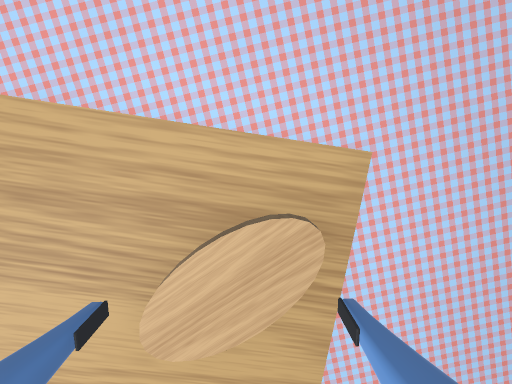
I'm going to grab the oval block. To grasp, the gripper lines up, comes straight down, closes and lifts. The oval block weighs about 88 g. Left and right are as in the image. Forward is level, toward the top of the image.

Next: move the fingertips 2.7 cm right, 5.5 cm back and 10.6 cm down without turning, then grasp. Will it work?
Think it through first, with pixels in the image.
Open fingertips: (220, 289) and (324, 288)
Their height above the table: 0.5 cm
Way in: a finger hits the oval block at (219, 291).
Answer: No

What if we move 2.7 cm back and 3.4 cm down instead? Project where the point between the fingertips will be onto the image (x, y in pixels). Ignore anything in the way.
(231, 315)

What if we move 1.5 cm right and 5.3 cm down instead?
(260, 250)

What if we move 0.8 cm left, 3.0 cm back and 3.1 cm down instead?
(215, 323)

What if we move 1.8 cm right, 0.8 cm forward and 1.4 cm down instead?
(269, 266)

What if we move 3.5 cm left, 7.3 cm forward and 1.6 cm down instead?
(131, 104)
